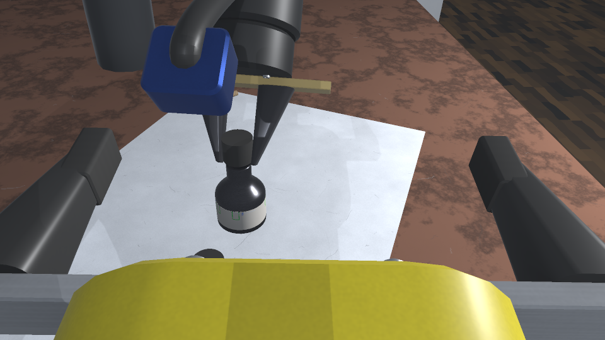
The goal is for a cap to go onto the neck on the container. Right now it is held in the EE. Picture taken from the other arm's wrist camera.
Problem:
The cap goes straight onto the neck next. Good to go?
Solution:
Yes. It's lined up and straight, so slide it straight on.
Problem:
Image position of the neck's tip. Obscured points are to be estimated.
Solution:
[238, 163]
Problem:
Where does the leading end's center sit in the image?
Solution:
[238, 158]
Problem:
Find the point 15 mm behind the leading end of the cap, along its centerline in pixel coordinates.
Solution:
[237, 140]
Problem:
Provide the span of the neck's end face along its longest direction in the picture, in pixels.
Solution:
25 px
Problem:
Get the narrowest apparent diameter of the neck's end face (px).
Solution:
15 px
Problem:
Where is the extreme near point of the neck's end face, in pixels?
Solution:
[238, 170]
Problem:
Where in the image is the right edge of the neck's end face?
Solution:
[251, 162]
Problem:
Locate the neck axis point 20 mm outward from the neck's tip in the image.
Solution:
[236, 139]
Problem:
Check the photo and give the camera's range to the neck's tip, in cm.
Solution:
31.6 cm
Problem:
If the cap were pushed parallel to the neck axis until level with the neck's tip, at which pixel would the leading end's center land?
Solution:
[238, 163]
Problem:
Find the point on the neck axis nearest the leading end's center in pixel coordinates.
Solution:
[238, 158]
